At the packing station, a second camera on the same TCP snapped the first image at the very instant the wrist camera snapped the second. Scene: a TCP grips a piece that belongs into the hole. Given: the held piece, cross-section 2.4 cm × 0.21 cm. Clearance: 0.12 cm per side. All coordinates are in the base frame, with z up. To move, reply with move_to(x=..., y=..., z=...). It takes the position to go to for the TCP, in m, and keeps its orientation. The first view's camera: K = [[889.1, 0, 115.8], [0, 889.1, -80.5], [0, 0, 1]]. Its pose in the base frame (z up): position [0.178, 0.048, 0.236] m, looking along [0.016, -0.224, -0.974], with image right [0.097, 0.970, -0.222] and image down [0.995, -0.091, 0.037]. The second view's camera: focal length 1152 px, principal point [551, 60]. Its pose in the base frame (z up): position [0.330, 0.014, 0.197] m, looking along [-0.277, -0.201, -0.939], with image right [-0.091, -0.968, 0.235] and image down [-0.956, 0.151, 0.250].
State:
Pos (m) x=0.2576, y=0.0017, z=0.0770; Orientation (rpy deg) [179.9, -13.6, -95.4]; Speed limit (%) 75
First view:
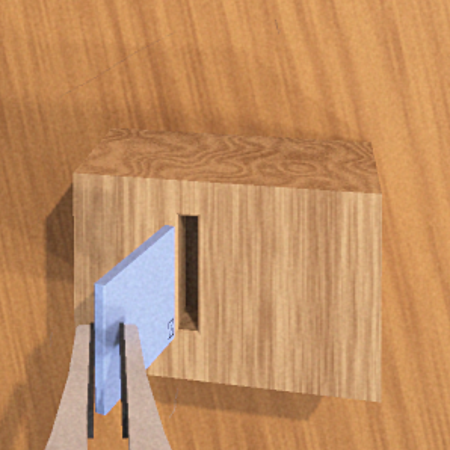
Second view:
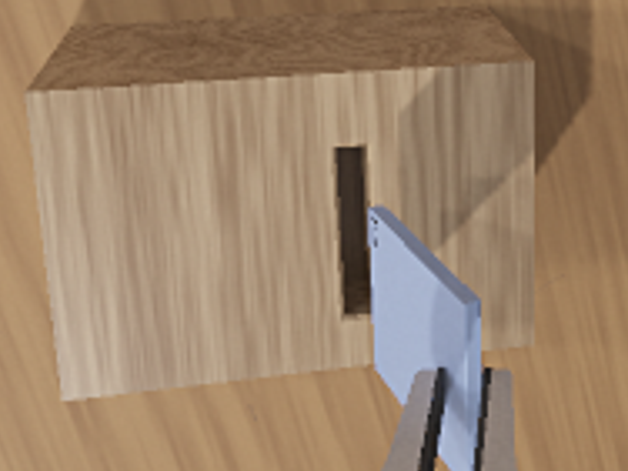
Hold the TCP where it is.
move_to(x=0.2576, y=0.0017, z=0.0770)
